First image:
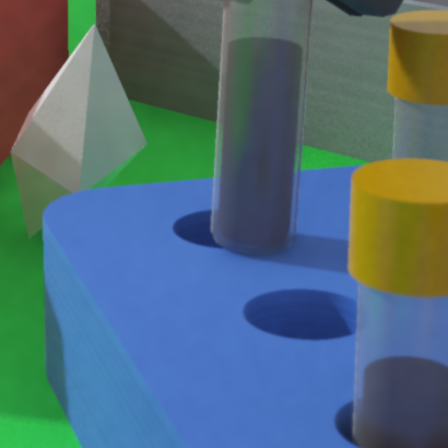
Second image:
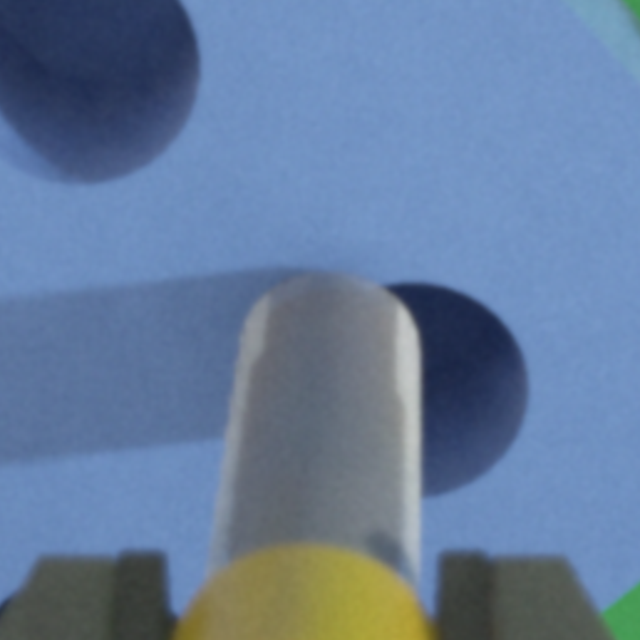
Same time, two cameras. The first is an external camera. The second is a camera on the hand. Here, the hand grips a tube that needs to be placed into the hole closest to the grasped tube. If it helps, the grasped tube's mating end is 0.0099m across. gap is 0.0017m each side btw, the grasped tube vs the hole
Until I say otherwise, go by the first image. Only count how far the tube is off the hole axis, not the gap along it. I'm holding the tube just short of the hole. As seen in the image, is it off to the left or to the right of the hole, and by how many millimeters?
To the right, 3 mm

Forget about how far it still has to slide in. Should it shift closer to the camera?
No

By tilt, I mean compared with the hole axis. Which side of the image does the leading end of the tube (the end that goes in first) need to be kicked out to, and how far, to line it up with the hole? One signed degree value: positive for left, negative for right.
-2°
